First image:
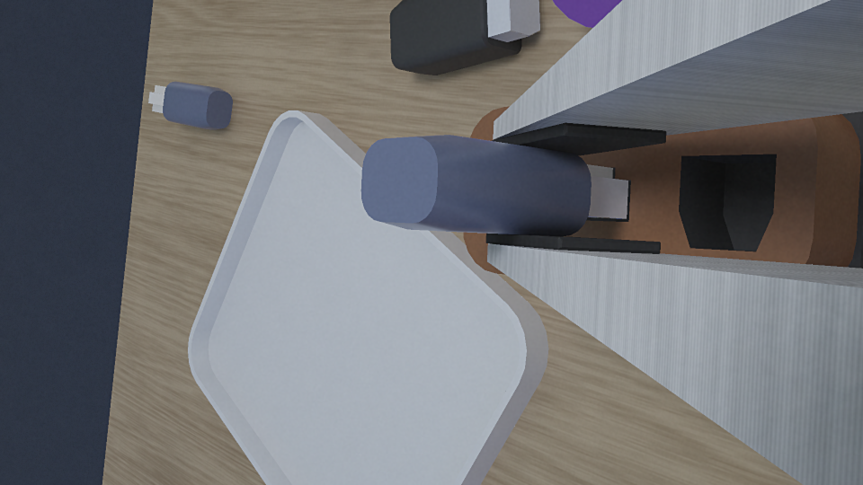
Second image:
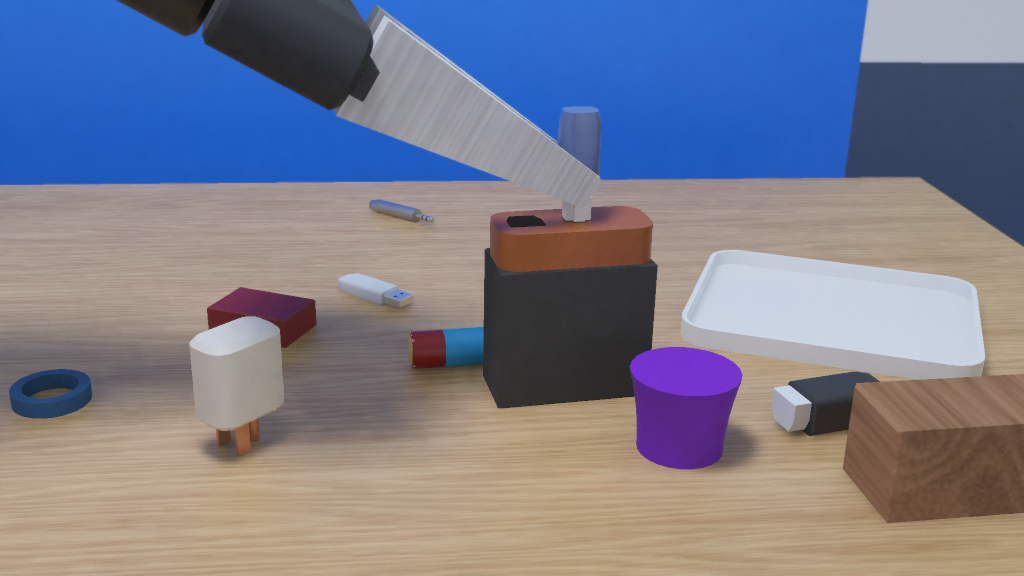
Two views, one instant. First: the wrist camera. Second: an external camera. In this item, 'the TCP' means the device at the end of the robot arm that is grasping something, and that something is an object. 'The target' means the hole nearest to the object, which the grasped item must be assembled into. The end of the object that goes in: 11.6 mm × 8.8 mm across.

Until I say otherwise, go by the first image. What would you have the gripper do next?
It's lined up and straight, so guide it straight in.
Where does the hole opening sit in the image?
x=600, y=200
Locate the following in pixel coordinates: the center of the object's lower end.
x=600, y=199
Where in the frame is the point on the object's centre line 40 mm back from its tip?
x=444, y=184
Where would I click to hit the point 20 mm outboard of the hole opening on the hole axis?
x=529, y=193
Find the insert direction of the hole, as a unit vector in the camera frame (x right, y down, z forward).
[0.70, 0.02, 0.71]
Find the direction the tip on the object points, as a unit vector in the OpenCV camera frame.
[0.70, 0.02, 0.71]
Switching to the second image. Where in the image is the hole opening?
x=576, y=218
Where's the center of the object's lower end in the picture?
x=576, y=218
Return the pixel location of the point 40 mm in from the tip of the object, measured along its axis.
x=579, y=130
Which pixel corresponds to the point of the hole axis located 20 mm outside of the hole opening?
x=578, y=175
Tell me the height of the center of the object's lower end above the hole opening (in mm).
0.2 mm
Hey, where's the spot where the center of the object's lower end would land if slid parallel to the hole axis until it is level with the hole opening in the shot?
x=576, y=218
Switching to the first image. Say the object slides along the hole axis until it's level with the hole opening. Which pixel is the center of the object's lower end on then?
x=600, y=199
